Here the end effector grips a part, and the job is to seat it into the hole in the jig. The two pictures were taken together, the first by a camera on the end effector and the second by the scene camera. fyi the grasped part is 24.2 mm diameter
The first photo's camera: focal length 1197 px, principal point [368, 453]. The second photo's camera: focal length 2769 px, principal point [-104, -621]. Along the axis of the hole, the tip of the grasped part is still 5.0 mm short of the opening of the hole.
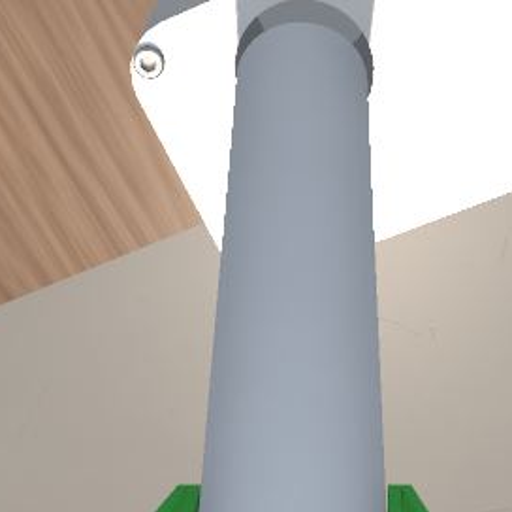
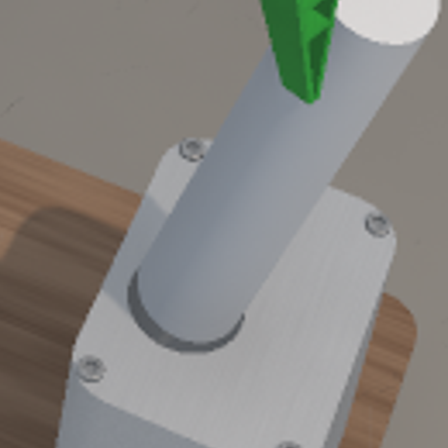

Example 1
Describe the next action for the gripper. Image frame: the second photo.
Swing the part's tail end 11 degrees to the left and 5 degrees further from the camera, pivoting on its tip. Then push it straight in.
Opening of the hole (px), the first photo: [304, 70]
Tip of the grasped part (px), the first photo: [302, 82]
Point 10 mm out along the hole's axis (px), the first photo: [302, 90]
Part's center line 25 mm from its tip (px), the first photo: [300, 163]
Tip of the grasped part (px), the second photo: [190, 290]
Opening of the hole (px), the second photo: [186, 301]
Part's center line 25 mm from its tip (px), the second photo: [225, 234]
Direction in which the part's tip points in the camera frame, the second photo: [-0.23, 0.70, 0.68]
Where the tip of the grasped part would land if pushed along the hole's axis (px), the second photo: [187, 304]
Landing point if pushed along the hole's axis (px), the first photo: [303, 73]
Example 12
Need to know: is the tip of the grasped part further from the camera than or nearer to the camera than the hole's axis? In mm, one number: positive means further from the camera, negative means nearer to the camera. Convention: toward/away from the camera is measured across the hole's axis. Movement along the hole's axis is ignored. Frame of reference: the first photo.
1
